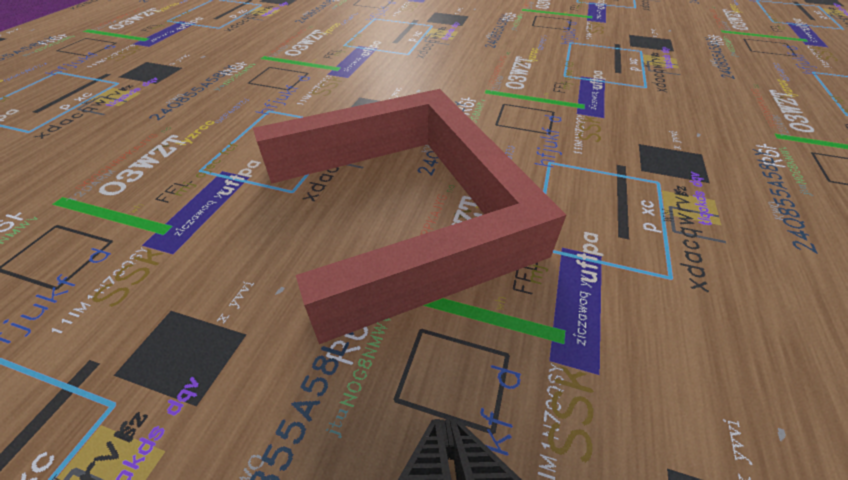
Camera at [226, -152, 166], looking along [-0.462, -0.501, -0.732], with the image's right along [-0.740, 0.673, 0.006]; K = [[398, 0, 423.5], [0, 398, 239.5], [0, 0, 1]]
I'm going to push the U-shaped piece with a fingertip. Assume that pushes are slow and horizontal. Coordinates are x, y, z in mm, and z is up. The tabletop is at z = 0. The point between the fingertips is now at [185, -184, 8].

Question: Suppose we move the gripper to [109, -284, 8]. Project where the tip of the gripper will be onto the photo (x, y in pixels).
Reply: [418, 203]

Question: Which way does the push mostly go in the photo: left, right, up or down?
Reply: up

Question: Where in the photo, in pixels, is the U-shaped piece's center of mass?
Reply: [418, 181]

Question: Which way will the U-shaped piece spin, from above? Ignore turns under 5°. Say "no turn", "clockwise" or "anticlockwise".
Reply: no turn
